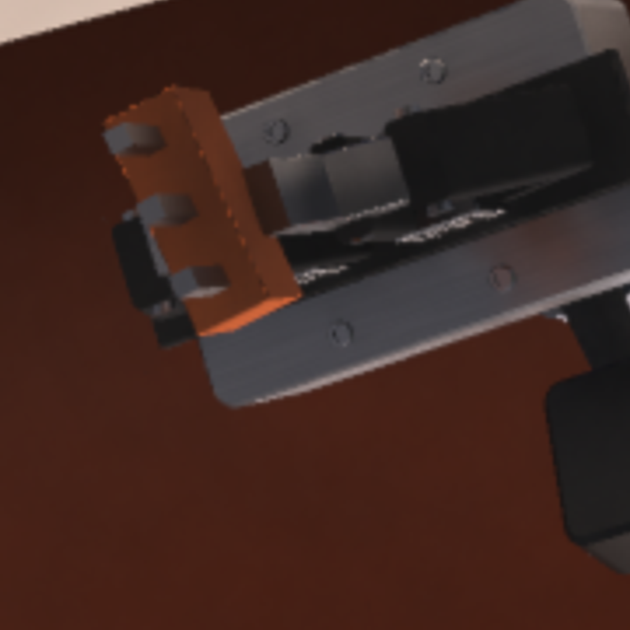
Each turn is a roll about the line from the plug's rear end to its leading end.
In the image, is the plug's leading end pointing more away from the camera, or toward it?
Toward

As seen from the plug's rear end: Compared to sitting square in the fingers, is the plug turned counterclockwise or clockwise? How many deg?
7 deg clockwise
